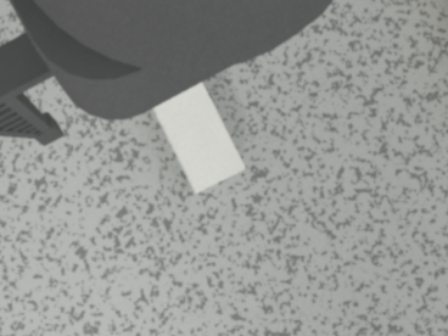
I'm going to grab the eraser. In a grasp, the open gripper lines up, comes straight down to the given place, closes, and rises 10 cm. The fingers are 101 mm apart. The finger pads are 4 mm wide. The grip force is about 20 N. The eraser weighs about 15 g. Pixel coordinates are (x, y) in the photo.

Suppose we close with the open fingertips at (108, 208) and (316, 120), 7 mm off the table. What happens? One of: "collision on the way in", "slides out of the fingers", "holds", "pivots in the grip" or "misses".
holds
